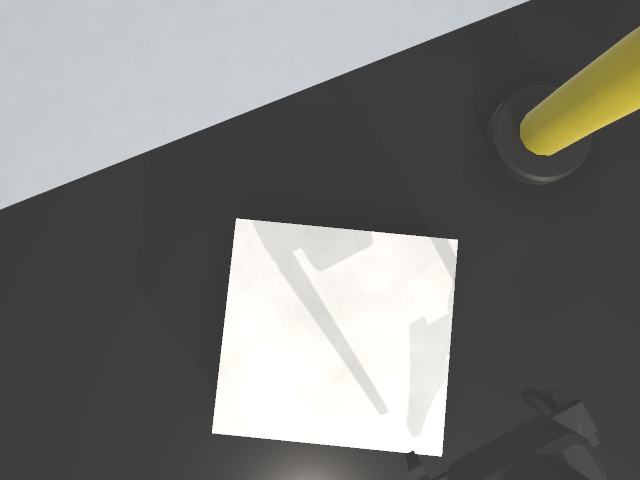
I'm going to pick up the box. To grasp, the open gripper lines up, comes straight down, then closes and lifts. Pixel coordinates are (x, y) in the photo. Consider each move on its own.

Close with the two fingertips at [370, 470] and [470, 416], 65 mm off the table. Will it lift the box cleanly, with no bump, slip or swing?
No

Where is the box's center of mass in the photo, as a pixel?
[335, 330]

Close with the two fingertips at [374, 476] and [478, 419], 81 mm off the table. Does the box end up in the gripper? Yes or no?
No
